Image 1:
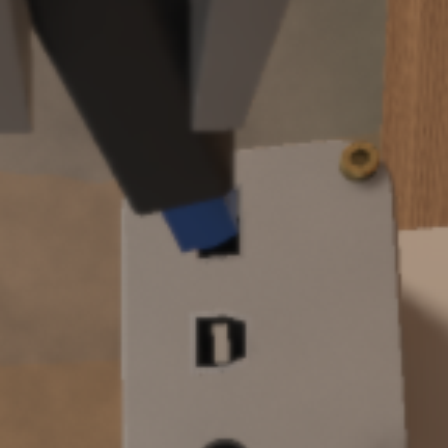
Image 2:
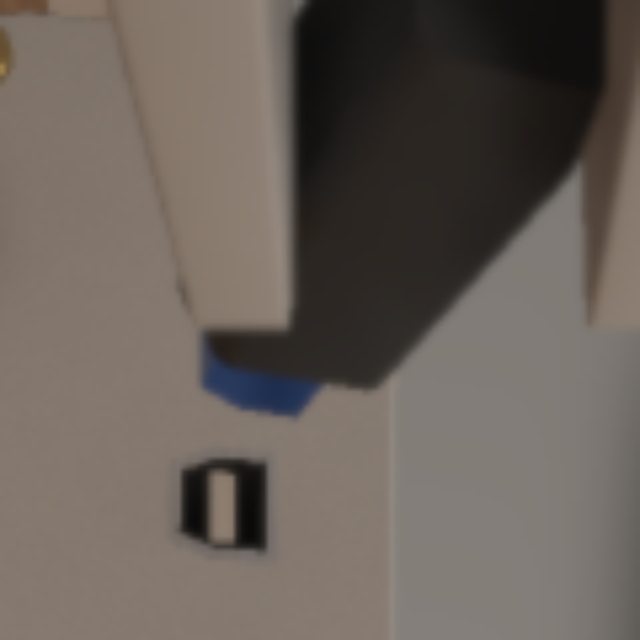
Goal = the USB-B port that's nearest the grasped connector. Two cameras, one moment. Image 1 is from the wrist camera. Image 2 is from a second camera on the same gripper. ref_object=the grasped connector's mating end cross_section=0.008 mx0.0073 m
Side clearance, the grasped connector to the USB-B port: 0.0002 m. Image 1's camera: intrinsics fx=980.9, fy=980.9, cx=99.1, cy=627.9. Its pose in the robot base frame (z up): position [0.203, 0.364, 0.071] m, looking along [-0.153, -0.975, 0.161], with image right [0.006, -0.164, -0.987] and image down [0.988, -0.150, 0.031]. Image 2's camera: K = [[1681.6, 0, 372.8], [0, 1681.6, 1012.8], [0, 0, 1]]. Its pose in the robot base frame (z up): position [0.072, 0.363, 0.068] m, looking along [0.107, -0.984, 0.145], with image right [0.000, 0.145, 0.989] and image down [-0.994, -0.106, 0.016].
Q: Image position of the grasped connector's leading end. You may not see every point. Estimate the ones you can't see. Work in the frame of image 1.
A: [209, 220]
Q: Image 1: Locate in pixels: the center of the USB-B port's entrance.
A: [220, 341]
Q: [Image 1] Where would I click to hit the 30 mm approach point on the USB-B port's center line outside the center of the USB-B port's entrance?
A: [210, 235]
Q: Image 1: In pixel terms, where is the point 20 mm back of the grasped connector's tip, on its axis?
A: [162, 113]
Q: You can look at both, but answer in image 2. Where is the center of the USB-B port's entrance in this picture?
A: [223, 503]
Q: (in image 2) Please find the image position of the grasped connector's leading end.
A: [248, 357]
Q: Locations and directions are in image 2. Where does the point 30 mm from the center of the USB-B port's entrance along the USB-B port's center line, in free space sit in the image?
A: [246, 344]
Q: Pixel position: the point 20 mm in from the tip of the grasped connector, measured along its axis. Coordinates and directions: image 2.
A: [337, 228]
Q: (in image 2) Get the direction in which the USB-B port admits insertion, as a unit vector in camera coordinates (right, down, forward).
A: [-0.15, 0.09, 0.99]
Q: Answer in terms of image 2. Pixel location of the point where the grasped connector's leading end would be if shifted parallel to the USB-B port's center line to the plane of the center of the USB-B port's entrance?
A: [223, 519]
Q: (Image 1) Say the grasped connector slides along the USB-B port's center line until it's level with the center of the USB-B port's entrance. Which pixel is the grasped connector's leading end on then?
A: [220, 332]
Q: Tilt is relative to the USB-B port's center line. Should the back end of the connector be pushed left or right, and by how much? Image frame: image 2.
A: Left, 12°
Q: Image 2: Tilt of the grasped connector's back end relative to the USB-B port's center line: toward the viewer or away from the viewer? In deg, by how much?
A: 1° toward
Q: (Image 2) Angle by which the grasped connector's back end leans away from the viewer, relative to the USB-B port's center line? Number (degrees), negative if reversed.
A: -1
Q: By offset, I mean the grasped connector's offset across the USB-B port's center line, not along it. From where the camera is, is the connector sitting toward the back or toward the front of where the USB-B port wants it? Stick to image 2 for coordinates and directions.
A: front
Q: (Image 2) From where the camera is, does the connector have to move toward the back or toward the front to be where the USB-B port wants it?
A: back
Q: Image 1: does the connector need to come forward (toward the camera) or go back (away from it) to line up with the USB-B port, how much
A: forward, 1.5 mm
